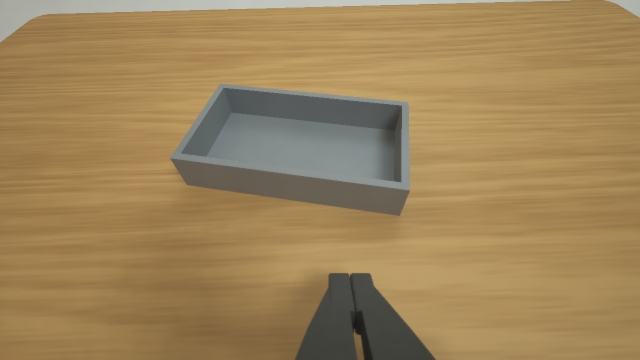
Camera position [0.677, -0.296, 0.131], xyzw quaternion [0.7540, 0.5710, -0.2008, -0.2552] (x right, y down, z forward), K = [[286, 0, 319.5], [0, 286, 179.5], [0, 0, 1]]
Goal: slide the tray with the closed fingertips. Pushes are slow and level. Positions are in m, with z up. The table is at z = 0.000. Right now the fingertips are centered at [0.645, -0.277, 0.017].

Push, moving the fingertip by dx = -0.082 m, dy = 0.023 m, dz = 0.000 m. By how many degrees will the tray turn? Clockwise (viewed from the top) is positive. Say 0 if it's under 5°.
-27

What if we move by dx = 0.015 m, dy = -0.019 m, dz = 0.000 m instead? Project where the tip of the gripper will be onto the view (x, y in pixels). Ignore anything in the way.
[313, 341]
